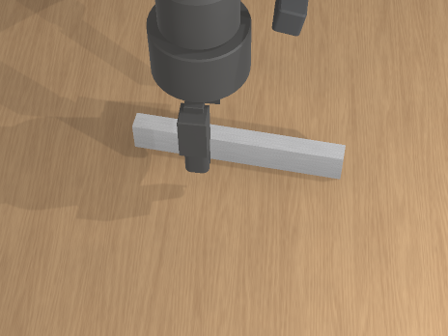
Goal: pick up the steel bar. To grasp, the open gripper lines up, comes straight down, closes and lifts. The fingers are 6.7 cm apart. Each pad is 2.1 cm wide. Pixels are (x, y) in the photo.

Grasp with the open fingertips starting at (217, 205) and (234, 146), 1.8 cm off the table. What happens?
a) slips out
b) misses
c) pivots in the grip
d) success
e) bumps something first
e
